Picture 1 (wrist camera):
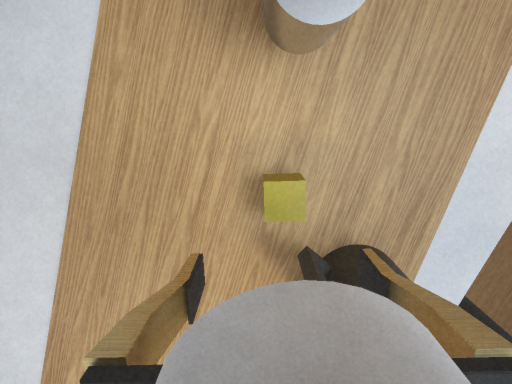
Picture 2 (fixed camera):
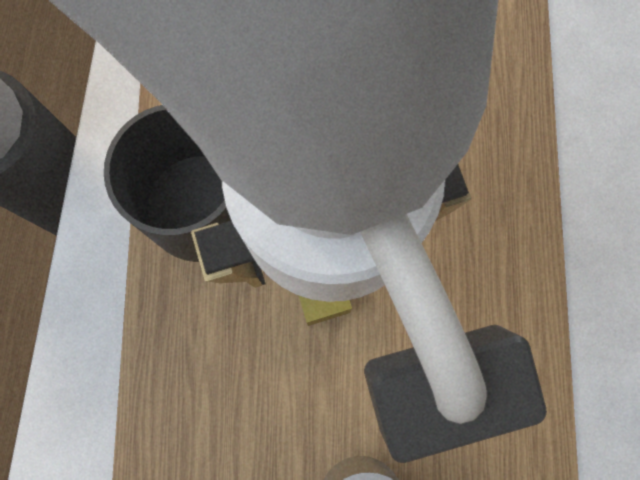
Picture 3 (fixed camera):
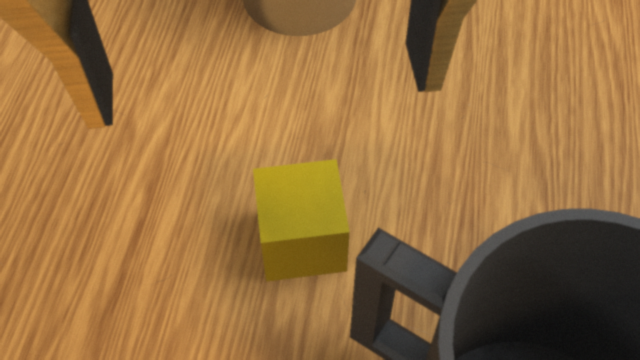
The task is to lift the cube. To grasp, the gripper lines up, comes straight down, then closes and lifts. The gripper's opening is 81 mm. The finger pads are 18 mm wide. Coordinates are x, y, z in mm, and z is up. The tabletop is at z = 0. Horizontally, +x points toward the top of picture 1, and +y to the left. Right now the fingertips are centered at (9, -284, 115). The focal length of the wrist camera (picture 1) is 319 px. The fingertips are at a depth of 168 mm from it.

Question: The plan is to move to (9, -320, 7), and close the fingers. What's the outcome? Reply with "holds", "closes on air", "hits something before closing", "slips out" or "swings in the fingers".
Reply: hits something before closing
